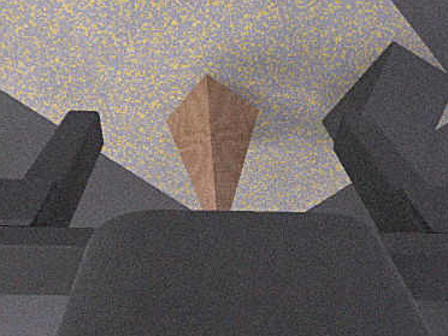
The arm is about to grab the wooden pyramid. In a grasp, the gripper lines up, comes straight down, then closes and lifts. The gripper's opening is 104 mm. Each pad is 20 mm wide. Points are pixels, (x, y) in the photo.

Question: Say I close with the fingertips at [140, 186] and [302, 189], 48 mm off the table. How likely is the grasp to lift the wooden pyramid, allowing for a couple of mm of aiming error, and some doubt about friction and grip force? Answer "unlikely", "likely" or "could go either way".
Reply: unlikely
